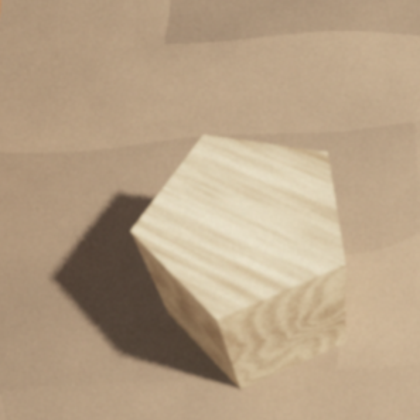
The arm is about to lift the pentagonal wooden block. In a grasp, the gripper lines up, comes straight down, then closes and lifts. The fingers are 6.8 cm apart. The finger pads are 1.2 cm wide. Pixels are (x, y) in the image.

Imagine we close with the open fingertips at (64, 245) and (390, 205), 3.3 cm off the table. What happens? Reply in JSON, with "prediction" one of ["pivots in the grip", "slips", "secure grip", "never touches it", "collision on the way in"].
{"prediction": "secure grip"}
